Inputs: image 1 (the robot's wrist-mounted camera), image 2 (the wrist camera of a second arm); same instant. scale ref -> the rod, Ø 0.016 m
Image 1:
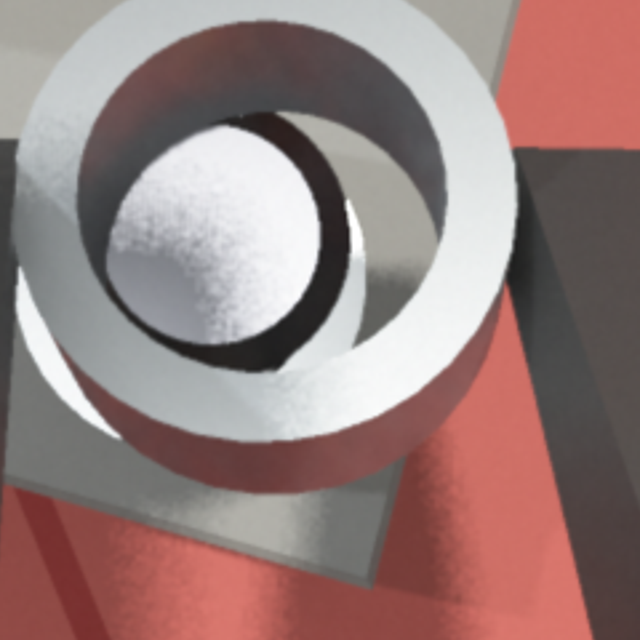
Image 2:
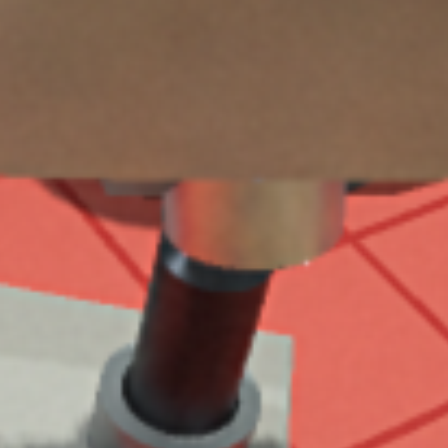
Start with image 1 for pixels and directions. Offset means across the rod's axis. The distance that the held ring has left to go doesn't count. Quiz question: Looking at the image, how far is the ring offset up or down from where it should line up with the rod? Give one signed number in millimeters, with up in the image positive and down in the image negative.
-2.3 mm
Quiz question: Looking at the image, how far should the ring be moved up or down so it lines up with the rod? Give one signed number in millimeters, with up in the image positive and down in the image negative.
+2.3 mm
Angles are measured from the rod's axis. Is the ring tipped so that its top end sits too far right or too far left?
left
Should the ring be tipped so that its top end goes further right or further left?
right
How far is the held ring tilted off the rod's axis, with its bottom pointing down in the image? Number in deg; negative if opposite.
12
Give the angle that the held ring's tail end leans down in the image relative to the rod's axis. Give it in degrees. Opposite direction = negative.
-12
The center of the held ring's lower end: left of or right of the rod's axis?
right
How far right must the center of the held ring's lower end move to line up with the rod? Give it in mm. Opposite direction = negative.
-3.0
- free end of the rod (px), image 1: (209, 233)
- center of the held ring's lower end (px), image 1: (272, 268)
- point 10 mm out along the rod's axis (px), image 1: (218, 215)
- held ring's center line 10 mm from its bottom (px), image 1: (262, 210)
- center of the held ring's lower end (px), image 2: (253, 223)
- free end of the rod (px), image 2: (220, 240)
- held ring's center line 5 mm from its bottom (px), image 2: (254, 190)
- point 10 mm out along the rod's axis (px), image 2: (234, 183)
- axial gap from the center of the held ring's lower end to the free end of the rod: 5.0 mm
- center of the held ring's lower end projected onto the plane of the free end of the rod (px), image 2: (245, 251)
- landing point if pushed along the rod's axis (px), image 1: (265, 275)
